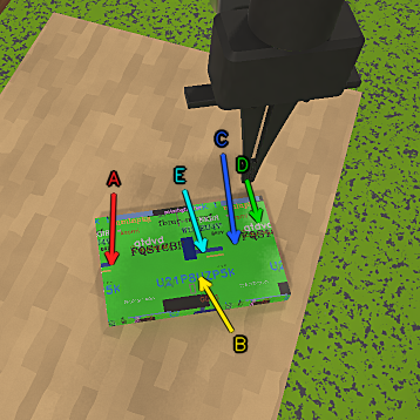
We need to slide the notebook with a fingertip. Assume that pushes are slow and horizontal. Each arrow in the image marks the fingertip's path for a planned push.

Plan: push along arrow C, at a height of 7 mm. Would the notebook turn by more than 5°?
Yes
